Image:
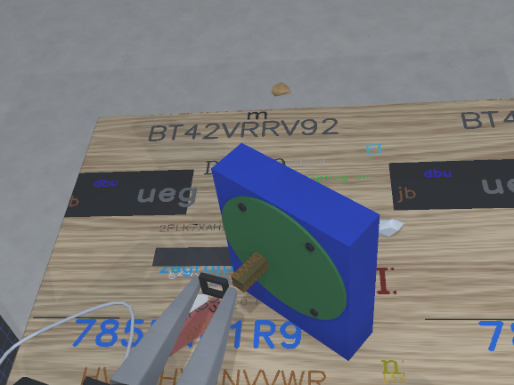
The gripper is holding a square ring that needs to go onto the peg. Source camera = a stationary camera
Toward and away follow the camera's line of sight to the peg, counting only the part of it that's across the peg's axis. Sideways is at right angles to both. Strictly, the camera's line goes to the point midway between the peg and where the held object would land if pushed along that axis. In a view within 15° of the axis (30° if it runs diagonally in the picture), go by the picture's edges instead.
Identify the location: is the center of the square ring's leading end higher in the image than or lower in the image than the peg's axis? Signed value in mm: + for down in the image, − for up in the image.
-11.3
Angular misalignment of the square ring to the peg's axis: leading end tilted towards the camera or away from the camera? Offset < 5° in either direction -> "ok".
Away
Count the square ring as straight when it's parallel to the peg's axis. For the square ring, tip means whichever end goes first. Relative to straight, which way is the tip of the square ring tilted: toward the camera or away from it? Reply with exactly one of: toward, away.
away
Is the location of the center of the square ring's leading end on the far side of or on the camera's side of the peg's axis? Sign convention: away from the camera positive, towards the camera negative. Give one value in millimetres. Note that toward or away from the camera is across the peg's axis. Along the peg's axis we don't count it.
3.8
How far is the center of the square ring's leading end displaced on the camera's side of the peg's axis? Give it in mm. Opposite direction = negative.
-3.8
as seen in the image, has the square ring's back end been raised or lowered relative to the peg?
it's been lowered.
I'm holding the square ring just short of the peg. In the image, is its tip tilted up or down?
Up
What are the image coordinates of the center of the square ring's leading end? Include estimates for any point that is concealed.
(216, 283)
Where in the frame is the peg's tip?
(237, 284)
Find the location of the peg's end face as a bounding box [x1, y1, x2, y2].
[230, 275, 244, 292]
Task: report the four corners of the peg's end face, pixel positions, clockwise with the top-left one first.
(230, 275), (242, 283), (244, 292), (232, 285)
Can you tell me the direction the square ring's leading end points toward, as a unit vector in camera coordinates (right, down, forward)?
[0.37, -0.71, 0.60]
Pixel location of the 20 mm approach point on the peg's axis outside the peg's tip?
(219, 302)
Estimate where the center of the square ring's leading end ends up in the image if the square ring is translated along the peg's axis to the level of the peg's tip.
(225, 274)
